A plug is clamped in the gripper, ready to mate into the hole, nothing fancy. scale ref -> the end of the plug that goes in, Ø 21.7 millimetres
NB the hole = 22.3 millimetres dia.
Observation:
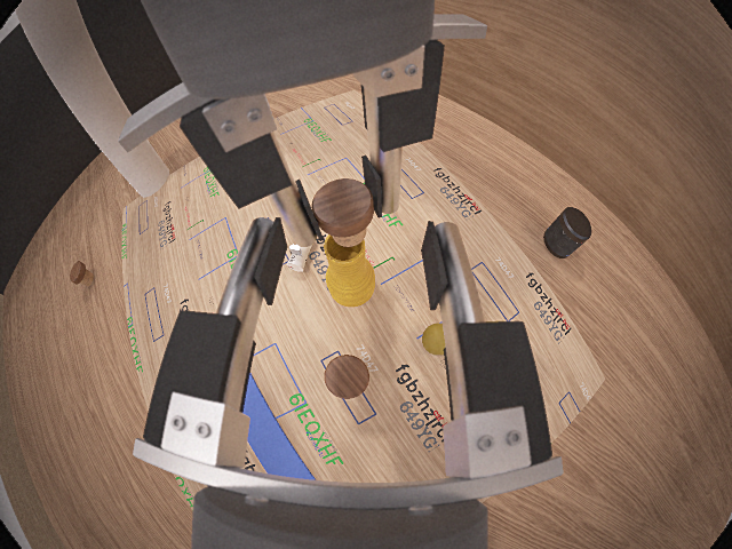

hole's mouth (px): (344, 244)
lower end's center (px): (349, 231)
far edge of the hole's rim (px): (341, 229)
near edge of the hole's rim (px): (346, 260)
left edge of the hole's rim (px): (326, 247)
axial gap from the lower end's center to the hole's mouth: 1.21 cm
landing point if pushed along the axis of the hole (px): (350, 241)

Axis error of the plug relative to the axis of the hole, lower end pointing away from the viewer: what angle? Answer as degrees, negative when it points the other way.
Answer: 1

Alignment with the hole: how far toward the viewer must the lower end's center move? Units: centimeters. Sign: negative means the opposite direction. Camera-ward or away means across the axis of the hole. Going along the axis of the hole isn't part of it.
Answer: 0.10

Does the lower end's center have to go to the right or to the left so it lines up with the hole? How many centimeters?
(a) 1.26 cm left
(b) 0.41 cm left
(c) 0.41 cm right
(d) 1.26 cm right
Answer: b

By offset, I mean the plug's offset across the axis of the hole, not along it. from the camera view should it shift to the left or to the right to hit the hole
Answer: to the left
